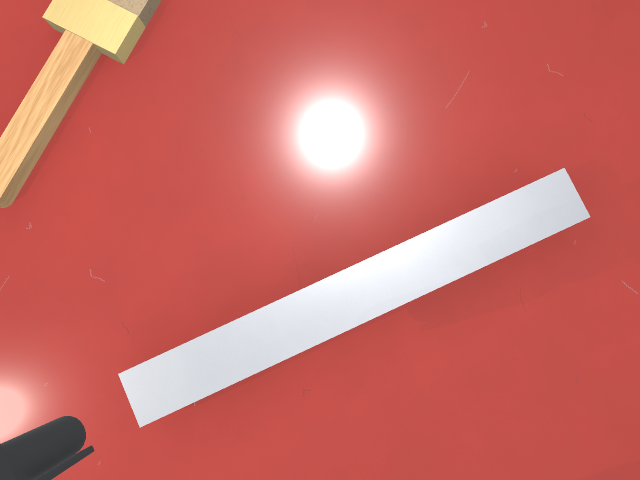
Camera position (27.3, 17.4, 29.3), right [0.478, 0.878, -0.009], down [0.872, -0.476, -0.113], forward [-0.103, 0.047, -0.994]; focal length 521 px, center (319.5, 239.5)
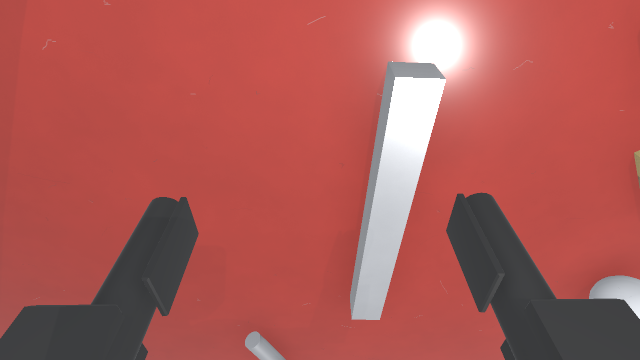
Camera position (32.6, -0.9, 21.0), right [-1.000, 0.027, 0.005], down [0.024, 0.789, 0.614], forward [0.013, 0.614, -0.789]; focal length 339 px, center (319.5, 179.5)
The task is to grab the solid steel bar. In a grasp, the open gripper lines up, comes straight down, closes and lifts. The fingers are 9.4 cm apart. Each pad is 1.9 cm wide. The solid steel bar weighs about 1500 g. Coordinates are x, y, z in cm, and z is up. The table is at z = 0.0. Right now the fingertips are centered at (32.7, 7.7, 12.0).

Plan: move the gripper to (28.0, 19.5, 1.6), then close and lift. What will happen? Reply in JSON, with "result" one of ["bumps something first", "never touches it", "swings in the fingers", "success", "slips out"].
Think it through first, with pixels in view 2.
Open fingertips: (325, 229) and (439, 228)
Their height above the table: 1.6 cm
Way in: clear.
The fingers overlap it by 1.0 cm from their tips.
Width at the pads: 2.9 cm
Once gripped, the pads press on it head-on.
Weight: about 1500 g
Center of mass: (382, 222), 0.5 cm horizontally from the middle of where it's gripped
The pads can hold that.
Answer: {"result": "success"}

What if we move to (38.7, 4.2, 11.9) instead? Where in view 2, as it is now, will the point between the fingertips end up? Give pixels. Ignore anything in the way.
(126, 132)

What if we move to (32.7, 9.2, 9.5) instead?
(322, 199)

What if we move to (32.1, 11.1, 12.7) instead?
(340, 284)

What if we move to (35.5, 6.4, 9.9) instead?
(251, 155)
